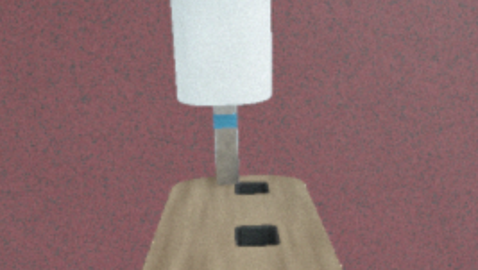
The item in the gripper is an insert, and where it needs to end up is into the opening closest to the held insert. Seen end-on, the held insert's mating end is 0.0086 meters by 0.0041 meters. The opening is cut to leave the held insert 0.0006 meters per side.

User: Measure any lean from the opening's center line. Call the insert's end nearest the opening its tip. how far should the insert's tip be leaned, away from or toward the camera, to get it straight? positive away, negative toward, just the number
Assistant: -8°

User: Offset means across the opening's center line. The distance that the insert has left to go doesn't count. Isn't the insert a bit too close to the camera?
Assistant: No

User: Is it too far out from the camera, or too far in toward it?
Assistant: Too far out from the camera, 4 mm.

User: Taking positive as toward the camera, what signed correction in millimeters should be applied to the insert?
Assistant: +4 mm

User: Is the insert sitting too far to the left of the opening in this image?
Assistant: Yes

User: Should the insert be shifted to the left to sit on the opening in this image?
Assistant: No
